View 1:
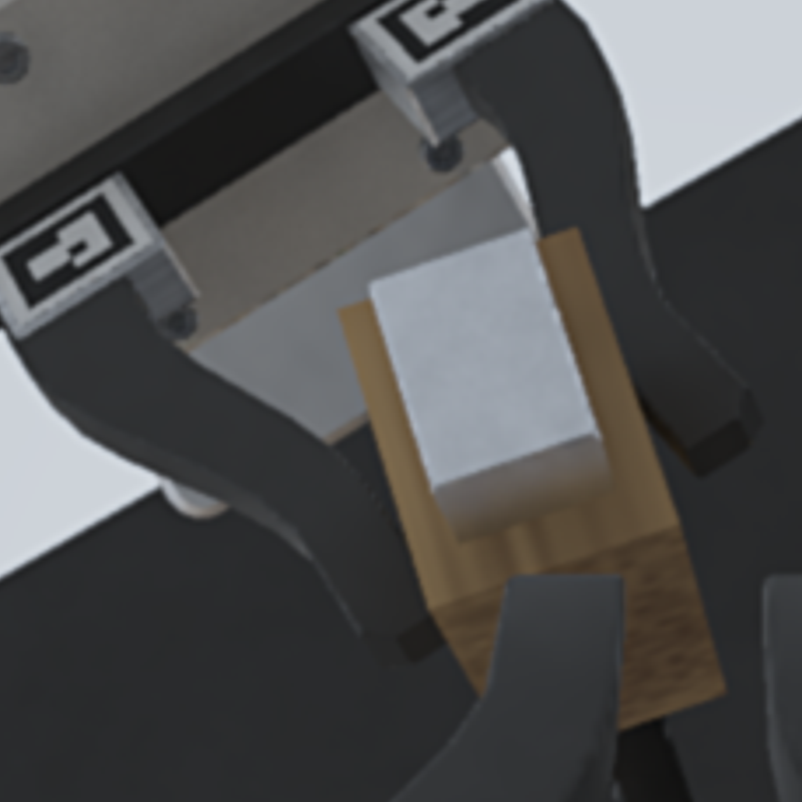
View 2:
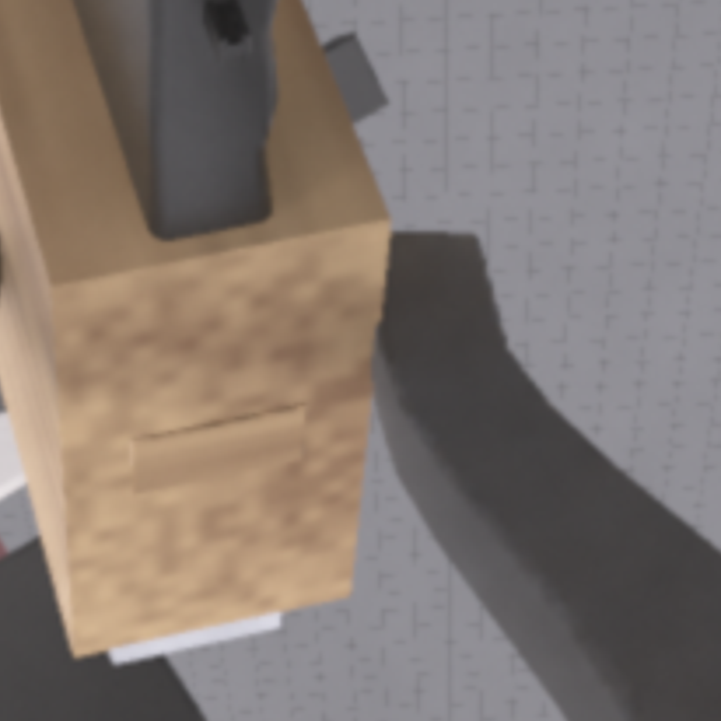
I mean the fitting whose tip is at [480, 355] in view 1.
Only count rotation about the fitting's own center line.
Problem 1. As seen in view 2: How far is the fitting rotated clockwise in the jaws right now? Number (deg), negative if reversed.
-15
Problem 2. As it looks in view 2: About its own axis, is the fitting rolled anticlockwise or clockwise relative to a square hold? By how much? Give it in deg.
anticlockwise, 15 degrees
